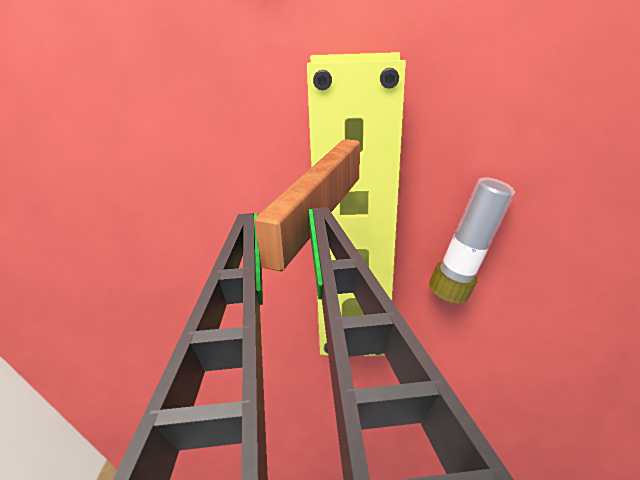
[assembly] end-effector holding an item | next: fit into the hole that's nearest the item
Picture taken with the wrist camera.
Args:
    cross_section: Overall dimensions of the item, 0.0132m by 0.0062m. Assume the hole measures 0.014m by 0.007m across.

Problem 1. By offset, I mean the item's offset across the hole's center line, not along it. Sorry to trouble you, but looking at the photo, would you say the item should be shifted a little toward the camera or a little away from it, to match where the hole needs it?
away

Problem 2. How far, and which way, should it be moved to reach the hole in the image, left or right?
1.3 mm right

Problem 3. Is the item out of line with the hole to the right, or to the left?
left

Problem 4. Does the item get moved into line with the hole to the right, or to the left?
right

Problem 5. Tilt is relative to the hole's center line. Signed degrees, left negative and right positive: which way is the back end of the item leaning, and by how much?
-19°

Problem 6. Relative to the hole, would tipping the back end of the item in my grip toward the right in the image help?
Yes
